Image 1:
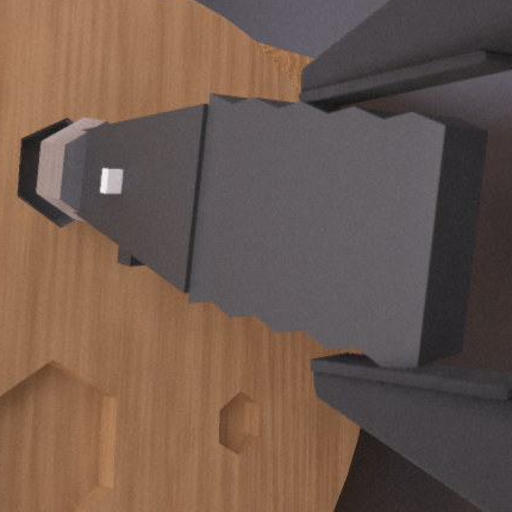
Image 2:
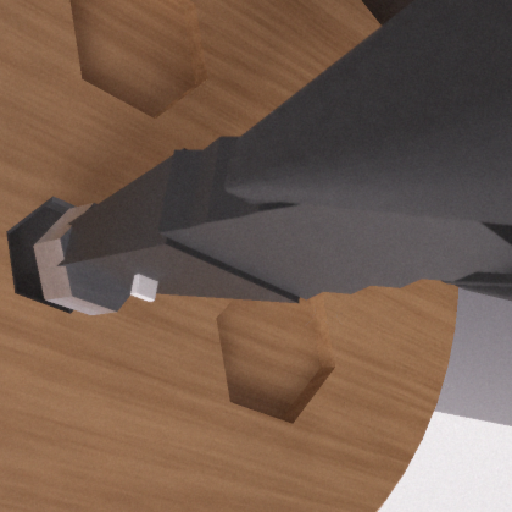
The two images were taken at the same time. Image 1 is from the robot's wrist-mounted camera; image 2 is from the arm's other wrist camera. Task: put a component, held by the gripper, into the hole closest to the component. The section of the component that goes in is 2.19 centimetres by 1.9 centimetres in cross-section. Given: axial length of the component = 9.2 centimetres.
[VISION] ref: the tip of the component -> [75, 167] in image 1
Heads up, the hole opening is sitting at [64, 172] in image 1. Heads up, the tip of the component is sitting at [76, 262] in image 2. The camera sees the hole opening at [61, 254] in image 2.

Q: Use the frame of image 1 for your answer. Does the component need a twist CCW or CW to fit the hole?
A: It needs a 5° twist CW.

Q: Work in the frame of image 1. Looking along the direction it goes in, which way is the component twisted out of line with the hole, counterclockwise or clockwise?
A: It's twisted 5° counterclockwise out of line.

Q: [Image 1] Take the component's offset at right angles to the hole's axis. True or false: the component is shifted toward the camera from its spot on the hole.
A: True

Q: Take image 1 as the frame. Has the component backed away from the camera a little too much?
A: No

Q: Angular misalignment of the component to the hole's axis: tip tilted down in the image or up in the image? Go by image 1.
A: Up

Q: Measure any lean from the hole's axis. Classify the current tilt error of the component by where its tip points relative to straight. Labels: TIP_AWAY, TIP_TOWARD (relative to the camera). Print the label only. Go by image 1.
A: TIP_TOWARD
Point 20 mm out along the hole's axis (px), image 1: [114, 165]
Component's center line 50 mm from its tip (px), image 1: [244, 202]
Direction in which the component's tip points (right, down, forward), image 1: [-0.77, -0.11, 0.62]
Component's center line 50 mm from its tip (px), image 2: [262, 226]
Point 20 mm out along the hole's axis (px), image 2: [105, 242]
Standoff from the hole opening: 10 mm
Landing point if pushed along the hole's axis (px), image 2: [56, 267]
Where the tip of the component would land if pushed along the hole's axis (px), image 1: [52, 170]
